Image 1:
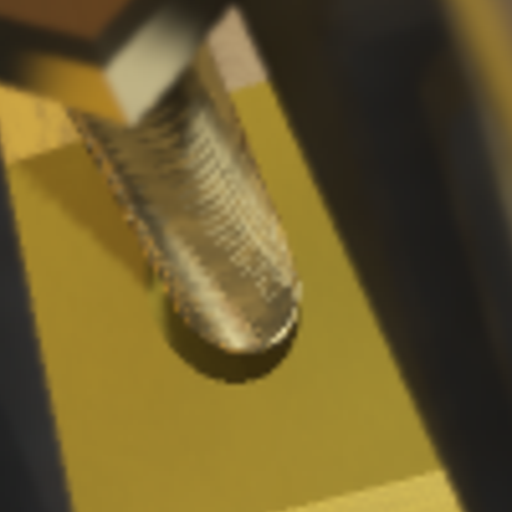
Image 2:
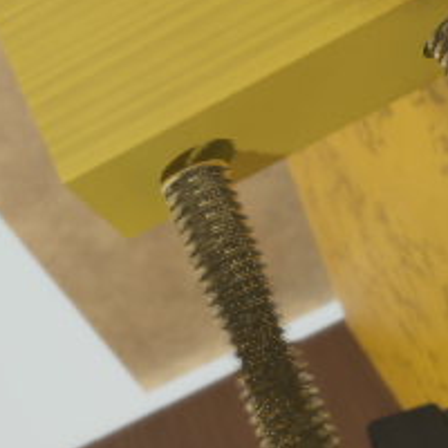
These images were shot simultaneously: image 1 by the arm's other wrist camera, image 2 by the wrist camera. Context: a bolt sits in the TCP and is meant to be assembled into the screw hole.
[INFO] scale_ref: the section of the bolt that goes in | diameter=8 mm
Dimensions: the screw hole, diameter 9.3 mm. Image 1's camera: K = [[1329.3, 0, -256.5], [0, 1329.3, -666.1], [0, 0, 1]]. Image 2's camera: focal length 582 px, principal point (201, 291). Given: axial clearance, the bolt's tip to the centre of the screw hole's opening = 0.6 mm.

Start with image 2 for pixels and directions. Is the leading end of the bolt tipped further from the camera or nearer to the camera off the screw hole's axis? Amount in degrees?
6 degrees nearer
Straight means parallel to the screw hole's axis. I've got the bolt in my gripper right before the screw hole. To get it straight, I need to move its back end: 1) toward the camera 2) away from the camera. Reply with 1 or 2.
1
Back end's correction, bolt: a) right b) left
a
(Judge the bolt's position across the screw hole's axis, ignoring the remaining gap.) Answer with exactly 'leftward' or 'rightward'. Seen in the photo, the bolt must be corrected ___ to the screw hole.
rightward
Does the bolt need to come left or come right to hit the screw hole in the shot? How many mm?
Right, 1 mm
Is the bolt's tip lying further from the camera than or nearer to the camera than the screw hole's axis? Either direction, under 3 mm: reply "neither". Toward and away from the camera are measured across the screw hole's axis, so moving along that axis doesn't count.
neither
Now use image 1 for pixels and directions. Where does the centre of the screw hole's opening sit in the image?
(221, 289)
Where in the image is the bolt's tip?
(233, 278)
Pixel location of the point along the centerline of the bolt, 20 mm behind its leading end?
(171, 150)
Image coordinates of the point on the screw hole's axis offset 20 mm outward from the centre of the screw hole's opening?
(139, 215)
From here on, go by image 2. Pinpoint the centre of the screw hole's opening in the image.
(198, 165)
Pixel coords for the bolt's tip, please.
(193, 175)
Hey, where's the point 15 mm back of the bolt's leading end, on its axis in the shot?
(243, 302)
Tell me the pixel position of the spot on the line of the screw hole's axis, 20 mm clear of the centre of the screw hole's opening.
(282, 328)
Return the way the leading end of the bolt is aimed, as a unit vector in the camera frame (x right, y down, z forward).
[-0.36, -0.93, 0.12]
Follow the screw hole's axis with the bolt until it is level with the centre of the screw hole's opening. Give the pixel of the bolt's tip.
(190, 170)
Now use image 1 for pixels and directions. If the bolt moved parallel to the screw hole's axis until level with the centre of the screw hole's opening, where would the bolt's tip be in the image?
(235, 280)
